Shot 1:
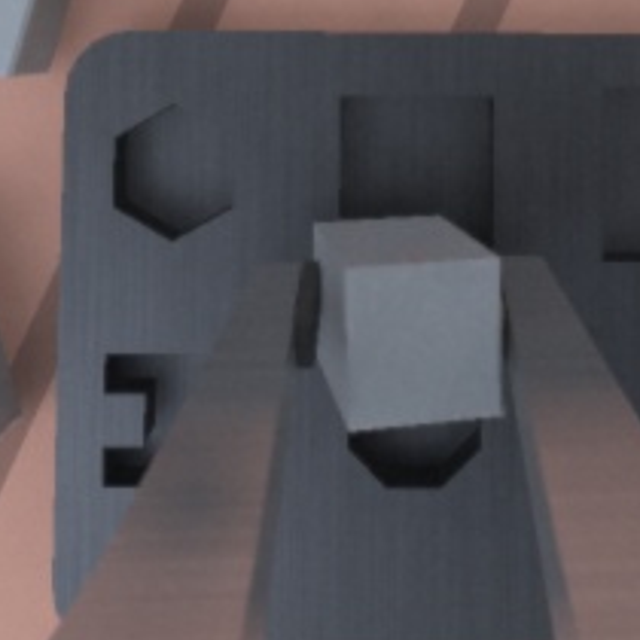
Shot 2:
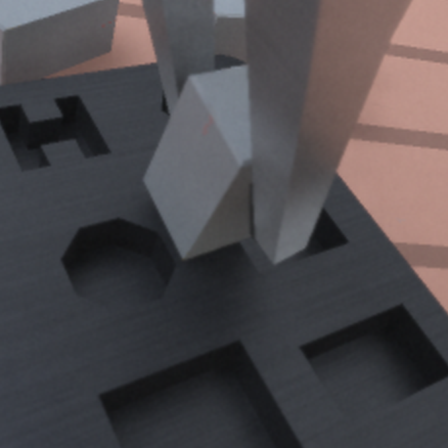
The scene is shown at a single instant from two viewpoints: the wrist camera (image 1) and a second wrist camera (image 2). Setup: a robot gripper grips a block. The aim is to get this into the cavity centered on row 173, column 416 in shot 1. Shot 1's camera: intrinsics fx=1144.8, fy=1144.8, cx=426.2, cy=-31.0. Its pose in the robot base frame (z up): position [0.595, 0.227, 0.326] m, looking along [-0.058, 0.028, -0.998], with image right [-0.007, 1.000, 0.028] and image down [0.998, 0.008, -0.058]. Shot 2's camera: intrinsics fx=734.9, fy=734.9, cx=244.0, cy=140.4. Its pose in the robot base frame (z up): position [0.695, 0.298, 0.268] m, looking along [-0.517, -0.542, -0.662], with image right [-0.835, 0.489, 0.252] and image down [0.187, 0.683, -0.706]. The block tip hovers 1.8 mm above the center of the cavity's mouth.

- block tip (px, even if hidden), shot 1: (377, 282)
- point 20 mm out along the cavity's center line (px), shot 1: (419, 192)
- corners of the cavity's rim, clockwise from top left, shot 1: (340, 95), (493, 96), (493, 251), (338, 251)
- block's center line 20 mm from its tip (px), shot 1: (404, 316)
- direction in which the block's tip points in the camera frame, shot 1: [-0.21, 0.05, 0.98]
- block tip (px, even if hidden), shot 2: (202, 208)
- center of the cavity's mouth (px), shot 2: (277, 215)
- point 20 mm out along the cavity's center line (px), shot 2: (307, 146)
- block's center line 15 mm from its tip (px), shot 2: (227, 166)
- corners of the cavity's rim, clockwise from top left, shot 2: (205, 188), (292, 166), (350, 242), (259, 273)
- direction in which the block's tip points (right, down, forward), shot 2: [-0.34, 0.57, 0.75]
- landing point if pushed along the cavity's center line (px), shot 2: (200, 213)
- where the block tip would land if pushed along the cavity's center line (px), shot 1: (377, 280)
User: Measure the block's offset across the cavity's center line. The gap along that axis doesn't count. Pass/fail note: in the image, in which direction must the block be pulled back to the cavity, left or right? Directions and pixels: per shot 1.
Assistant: Right
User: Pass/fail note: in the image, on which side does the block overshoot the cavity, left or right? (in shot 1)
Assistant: Left
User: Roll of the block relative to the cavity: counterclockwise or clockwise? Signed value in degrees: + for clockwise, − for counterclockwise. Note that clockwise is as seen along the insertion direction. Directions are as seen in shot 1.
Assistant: -2
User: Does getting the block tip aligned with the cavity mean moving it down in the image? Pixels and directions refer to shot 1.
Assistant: no
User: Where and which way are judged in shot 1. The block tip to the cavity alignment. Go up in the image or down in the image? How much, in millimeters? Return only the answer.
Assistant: up, 15.2 mm
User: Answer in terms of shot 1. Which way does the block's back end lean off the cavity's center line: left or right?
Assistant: right
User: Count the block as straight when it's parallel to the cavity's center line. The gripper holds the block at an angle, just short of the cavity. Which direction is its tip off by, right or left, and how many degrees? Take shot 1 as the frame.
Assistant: Left, 11 degrees
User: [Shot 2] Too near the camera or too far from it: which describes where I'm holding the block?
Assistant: Too near the camera.
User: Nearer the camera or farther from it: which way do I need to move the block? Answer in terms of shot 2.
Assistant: Farther from it.
